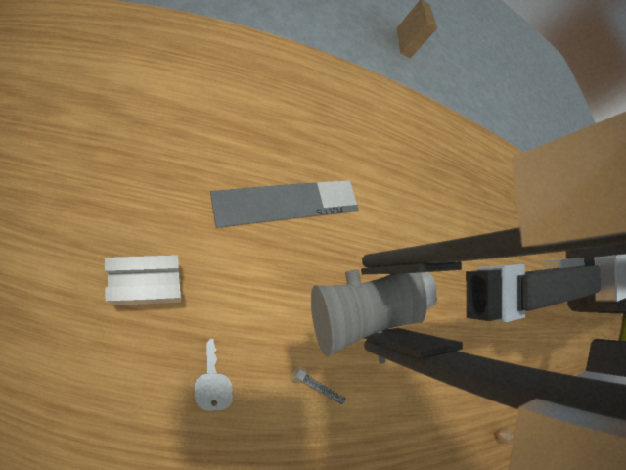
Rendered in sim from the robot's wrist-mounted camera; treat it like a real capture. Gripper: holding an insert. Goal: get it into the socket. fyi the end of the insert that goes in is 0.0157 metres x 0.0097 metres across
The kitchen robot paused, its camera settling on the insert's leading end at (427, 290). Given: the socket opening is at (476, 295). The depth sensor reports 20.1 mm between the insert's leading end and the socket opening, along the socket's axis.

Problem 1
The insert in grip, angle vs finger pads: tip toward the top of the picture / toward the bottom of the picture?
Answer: up
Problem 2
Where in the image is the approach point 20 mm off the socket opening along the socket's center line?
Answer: (440, 300)
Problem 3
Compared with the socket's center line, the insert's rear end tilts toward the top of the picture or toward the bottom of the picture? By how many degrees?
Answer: down, 9°
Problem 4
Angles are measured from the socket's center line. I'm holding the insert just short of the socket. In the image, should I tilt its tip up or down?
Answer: Down
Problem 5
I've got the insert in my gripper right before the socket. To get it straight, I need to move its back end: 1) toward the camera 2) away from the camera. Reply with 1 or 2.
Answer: 2
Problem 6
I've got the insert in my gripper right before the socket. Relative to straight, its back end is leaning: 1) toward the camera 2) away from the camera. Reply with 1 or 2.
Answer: 1
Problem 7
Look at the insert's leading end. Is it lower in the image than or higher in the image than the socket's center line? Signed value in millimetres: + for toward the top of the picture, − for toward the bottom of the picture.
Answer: 4.6
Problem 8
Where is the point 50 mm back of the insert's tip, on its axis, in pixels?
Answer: (322, 321)
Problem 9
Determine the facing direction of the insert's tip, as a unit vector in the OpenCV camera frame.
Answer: [0.87, -0.10, 0.49]
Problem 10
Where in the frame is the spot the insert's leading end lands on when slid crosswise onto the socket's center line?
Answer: (440, 300)
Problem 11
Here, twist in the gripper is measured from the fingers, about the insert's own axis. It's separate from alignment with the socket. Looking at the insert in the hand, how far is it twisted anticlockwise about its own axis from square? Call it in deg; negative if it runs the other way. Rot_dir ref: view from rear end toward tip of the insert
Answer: 1
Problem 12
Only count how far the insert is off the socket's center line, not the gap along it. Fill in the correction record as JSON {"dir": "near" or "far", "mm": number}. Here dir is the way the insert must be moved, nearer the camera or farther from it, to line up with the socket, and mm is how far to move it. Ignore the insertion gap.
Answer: {"dir": "near", "mm": 7.9}
